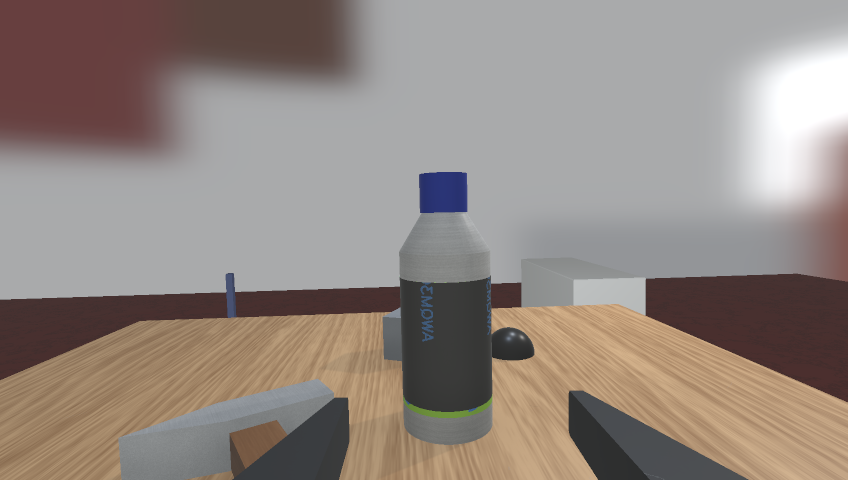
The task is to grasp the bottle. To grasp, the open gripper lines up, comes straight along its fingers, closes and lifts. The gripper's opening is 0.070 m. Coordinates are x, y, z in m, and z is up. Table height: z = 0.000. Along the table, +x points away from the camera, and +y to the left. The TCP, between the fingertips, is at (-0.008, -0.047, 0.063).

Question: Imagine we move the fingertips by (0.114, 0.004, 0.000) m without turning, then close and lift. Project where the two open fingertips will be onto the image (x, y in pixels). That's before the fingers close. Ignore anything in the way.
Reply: (375, 324) and (496, 321)

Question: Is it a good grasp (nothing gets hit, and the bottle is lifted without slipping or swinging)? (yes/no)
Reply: yes
